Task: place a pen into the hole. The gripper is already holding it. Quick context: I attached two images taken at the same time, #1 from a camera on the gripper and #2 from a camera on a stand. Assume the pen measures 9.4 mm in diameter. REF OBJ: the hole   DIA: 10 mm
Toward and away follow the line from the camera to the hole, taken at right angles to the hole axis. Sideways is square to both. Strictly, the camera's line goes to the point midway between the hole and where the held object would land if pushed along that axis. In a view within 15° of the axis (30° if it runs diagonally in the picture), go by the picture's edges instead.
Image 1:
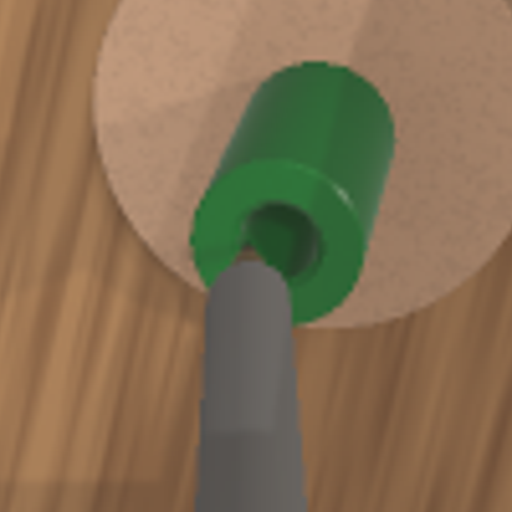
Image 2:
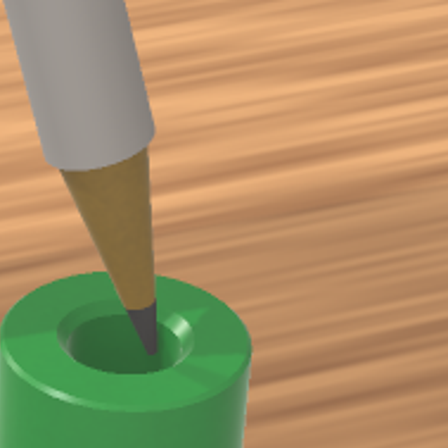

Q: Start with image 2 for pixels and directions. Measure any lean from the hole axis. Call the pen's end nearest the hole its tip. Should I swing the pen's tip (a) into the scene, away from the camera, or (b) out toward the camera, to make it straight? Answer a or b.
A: a
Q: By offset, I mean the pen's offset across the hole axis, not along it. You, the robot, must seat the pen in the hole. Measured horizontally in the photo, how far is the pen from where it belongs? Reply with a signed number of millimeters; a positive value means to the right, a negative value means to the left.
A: +2.4 mm
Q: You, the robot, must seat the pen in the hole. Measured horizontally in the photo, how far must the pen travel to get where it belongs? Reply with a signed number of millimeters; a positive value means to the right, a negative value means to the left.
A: -2.4 mm
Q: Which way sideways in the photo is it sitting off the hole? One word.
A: right
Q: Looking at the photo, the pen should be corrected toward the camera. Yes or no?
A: No
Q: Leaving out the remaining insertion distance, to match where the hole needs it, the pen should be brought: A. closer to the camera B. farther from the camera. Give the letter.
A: B
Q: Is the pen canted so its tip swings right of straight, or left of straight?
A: Right
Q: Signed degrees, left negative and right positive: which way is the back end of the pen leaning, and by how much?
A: -16°
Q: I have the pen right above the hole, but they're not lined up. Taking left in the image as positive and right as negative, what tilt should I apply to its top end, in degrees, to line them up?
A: -16°
